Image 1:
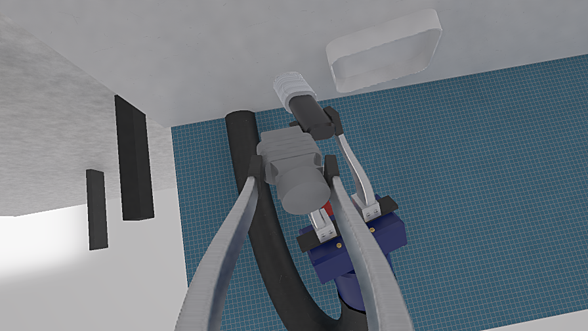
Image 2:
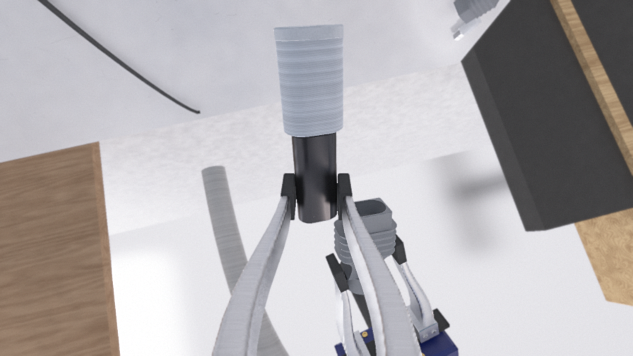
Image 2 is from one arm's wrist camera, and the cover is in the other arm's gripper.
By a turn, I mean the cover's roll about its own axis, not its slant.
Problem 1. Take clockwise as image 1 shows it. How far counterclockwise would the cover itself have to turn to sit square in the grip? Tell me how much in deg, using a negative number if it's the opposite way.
-2.5
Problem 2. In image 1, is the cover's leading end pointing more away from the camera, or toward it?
away
